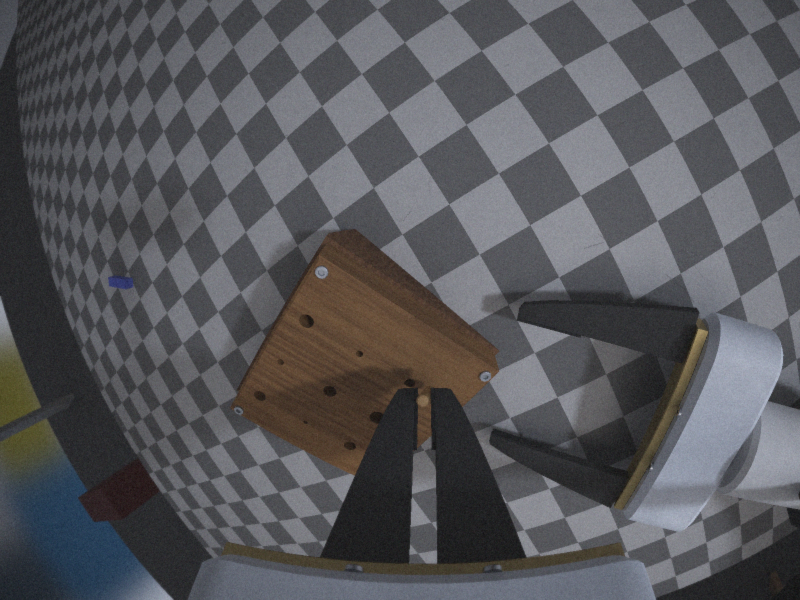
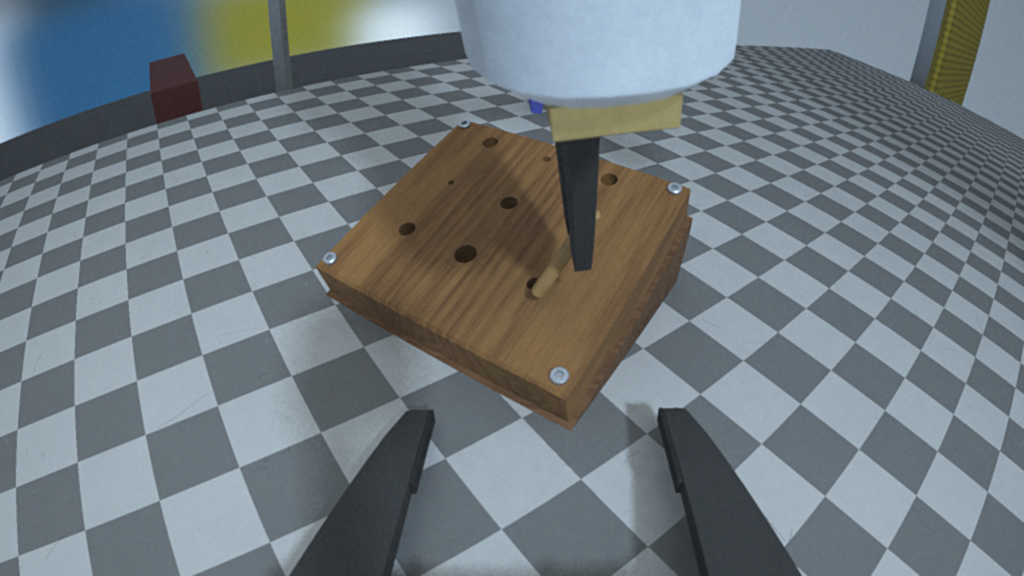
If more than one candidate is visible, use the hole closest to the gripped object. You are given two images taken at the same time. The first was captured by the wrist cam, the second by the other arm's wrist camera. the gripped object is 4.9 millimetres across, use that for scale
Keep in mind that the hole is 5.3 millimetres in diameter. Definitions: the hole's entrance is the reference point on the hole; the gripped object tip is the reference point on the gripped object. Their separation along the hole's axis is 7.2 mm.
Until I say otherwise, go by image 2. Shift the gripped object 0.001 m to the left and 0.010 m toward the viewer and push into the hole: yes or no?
No. That move goes the wrong way. Swing the gripped object's tail end 33° to the left and 5° toward the viewer, pivoting on its tip. Shift the gripped object 0.001 m to the left and 0.010 m away from the viewer. Then guide it straight in.
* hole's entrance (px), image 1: [409, 383]
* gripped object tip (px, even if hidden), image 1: [429, 390]
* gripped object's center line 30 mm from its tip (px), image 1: [423, 398]
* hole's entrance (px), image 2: [533, 283]
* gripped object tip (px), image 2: [537, 293]
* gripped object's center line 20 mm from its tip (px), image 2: [565, 252]
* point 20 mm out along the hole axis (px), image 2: [527, 246]
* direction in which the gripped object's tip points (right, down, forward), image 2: [-0.41, 0.64, 0.64]
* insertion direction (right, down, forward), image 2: [0.13, 0.59, 0.79]
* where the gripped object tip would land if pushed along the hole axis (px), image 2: [539, 305]
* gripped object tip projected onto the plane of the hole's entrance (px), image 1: [429, 381]
